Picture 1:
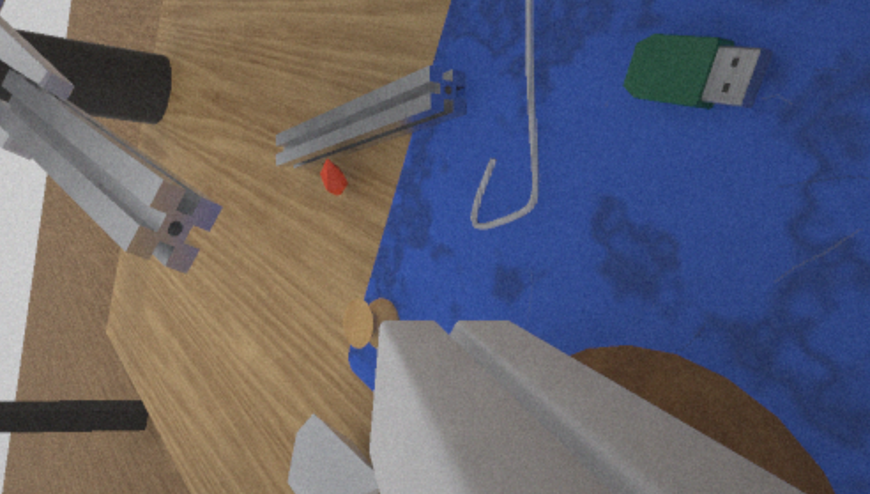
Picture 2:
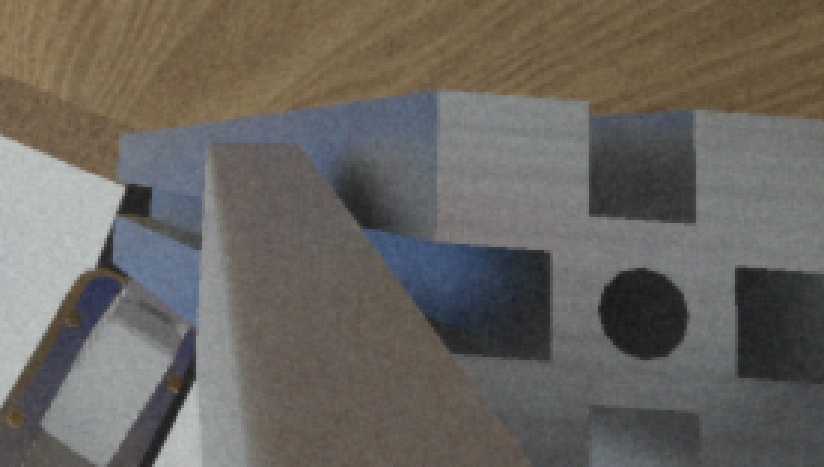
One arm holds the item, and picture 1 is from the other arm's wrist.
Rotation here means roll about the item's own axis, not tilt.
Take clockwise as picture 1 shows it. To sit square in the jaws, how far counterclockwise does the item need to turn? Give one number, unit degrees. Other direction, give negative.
-4
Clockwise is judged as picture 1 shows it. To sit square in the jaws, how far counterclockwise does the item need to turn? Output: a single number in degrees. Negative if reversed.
-4
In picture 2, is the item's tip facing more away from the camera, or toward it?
Away
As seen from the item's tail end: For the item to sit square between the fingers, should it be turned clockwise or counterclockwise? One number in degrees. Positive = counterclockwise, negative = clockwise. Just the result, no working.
4
